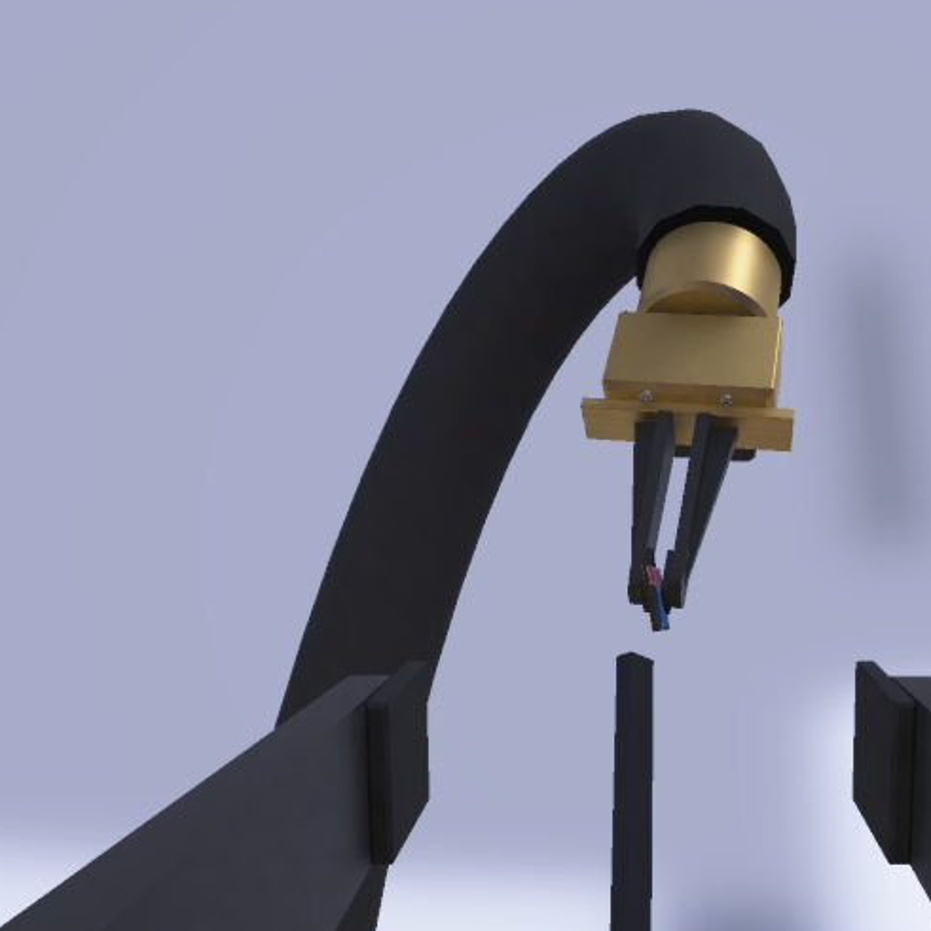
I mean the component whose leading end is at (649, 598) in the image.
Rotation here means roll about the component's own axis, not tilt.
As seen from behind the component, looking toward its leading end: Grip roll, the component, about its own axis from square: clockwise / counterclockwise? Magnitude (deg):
14° clockwise

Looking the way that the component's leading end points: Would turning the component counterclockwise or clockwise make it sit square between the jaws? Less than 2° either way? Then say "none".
Counterclockwise

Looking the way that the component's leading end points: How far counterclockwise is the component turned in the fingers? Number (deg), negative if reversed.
-14
